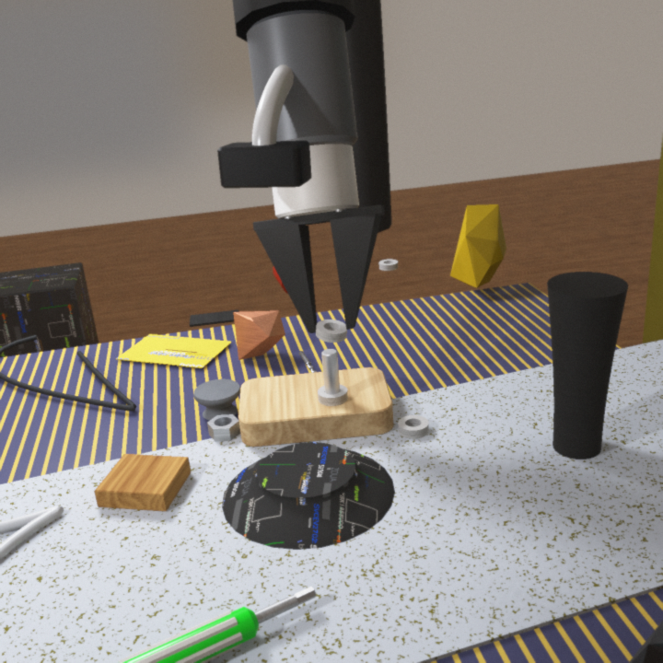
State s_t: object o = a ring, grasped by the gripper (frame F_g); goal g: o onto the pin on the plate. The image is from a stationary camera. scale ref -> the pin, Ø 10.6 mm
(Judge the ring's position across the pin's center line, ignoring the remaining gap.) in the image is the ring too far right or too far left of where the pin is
too far right

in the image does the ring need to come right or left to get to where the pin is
left

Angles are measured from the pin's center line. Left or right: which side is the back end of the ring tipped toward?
Right

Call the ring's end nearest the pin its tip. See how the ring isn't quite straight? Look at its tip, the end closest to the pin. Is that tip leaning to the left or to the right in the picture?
Left

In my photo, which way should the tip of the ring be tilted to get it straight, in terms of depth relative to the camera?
Toward the camera

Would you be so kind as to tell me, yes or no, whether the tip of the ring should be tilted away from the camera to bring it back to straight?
No

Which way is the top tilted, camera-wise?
Toward the camera.
